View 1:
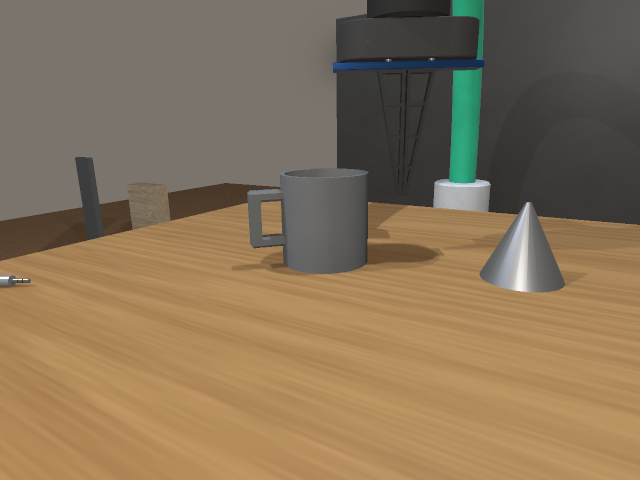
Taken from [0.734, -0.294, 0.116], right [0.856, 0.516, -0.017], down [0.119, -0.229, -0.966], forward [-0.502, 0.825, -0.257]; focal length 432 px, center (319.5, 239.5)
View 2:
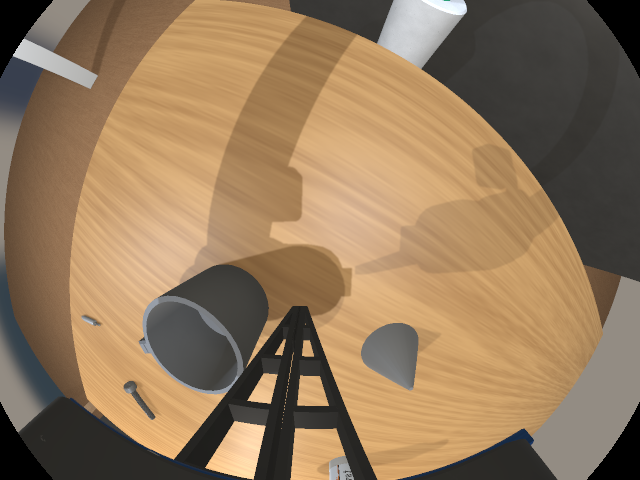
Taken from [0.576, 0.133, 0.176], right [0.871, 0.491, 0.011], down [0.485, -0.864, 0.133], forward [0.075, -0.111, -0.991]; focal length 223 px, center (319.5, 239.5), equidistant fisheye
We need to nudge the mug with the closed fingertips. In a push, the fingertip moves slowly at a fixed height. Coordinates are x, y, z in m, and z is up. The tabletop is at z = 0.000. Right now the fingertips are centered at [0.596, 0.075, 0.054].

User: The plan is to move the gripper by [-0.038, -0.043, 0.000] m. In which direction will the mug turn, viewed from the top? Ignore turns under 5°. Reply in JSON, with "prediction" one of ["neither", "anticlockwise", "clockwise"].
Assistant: {"prediction": "neither"}

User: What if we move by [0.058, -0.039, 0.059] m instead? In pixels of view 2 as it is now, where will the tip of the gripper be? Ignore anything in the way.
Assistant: [356, 451]

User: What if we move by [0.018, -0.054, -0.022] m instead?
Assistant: [290, 359]

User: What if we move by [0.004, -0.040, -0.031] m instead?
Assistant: [283, 334]

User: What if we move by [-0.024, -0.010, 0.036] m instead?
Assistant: [239, 336]
